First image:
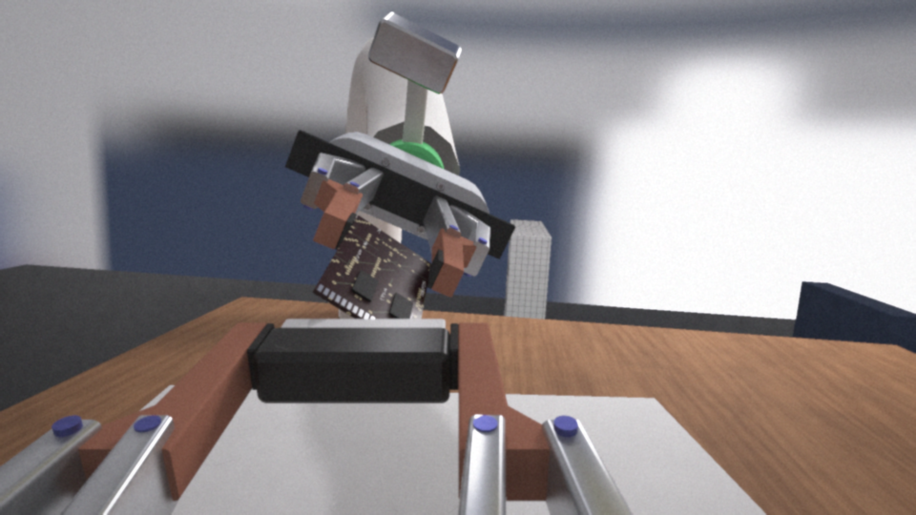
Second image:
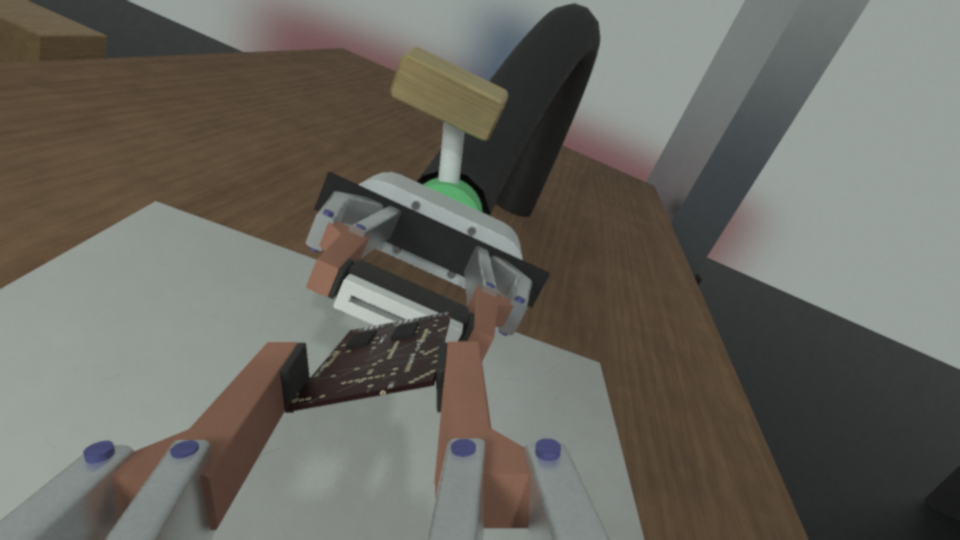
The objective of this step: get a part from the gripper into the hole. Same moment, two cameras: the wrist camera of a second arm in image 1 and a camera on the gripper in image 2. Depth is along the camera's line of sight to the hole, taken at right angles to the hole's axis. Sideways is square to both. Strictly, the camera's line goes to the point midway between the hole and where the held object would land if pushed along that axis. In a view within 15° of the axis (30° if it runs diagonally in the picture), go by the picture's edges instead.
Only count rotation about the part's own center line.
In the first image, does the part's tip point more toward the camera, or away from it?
Toward
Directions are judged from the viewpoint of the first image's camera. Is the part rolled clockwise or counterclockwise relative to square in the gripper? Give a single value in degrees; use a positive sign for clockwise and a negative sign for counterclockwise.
+11
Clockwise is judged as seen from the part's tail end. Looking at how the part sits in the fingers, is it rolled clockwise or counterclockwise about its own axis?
Counterclockwise
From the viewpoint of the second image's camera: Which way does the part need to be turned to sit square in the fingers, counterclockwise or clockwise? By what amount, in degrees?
Clockwise, 11°
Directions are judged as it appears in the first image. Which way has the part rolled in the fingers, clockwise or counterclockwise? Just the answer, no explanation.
Clockwise
